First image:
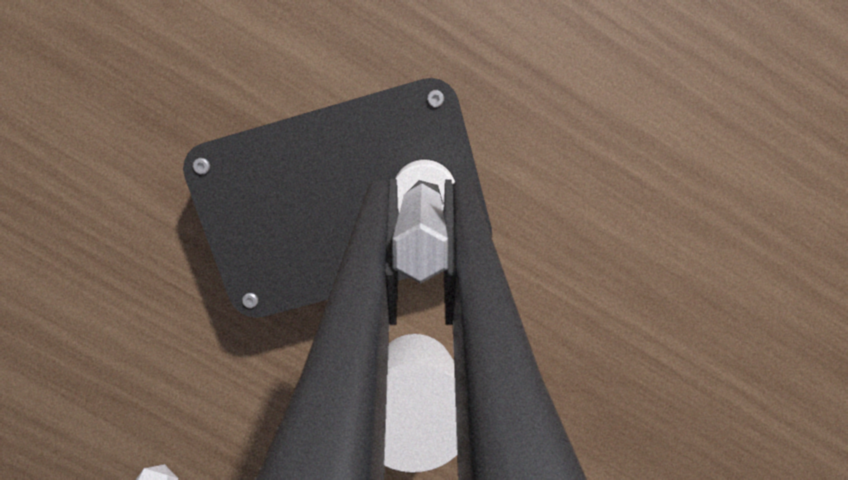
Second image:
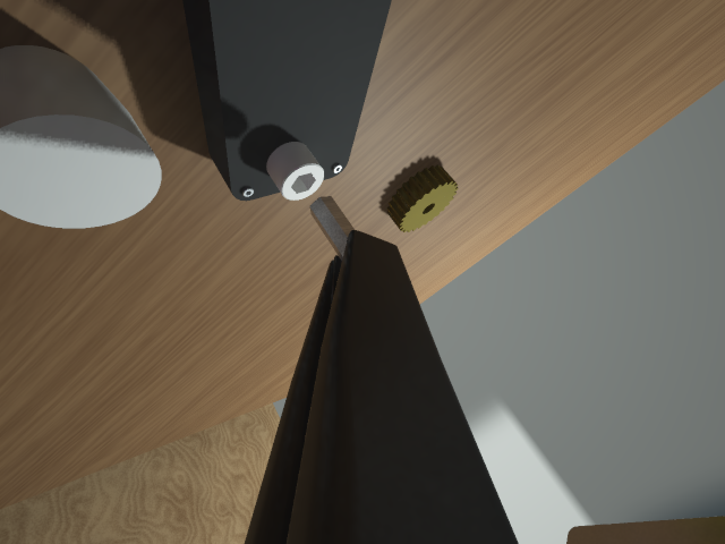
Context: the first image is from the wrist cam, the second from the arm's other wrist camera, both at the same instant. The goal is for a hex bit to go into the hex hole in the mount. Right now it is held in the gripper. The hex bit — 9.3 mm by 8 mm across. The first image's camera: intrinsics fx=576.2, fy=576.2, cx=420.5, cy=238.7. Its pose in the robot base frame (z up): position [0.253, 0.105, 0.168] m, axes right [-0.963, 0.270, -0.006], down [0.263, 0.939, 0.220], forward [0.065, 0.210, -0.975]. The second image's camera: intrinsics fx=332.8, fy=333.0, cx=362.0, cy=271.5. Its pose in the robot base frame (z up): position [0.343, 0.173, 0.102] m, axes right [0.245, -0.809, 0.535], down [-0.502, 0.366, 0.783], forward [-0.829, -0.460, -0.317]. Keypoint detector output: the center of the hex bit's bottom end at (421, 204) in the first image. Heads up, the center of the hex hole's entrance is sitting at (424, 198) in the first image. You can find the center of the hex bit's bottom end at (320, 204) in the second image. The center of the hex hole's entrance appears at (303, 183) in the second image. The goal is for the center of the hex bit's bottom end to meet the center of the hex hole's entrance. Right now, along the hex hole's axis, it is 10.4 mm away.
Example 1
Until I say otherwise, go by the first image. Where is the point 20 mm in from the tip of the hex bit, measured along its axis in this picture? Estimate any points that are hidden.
(421, 221)

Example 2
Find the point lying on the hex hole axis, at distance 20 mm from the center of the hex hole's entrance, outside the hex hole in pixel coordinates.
(424, 213)

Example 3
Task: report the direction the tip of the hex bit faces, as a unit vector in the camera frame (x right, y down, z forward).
[0.01, -0.23, 0.97]

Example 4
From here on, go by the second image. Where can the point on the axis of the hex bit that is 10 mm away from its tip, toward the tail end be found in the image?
(335, 226)

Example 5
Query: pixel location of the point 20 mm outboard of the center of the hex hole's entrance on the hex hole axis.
(333, 226)

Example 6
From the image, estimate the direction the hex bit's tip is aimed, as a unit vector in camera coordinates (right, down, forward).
[-0.53, -0.78, 0.32]

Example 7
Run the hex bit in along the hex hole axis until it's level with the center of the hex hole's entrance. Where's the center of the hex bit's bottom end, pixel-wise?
(305, 182)

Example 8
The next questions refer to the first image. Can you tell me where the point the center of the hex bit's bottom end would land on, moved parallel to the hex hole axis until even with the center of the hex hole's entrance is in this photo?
(422, 197)

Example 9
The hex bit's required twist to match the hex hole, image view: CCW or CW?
CCW

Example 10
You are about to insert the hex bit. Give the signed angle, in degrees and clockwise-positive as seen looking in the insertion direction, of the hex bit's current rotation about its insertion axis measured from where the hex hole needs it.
+15.7°

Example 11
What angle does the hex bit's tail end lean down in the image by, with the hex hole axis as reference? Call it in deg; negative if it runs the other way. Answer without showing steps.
0.5
